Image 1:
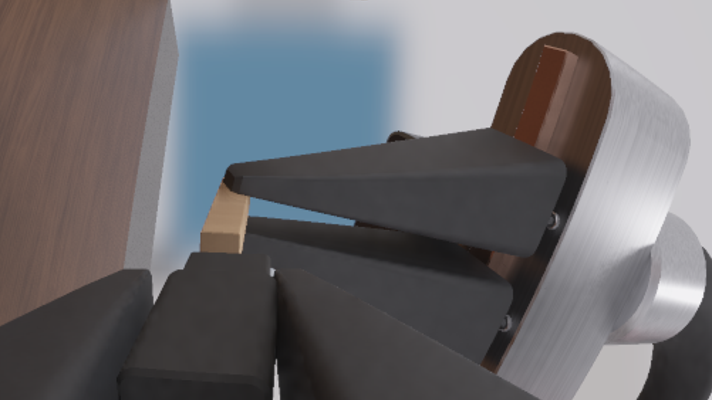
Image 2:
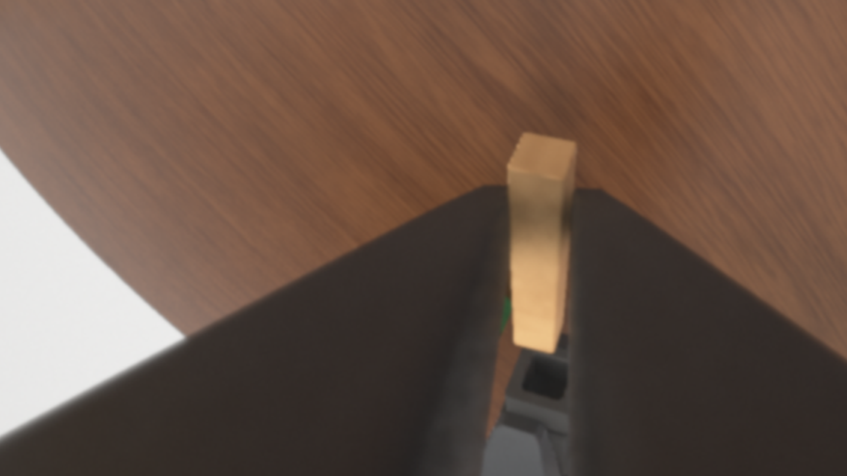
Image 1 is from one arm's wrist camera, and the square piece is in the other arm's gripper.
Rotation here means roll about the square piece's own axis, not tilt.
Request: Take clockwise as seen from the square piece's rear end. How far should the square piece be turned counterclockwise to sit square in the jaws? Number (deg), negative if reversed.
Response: 13
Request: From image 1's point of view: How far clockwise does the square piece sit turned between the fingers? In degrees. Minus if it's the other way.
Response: -13
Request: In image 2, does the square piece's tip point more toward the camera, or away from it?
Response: away
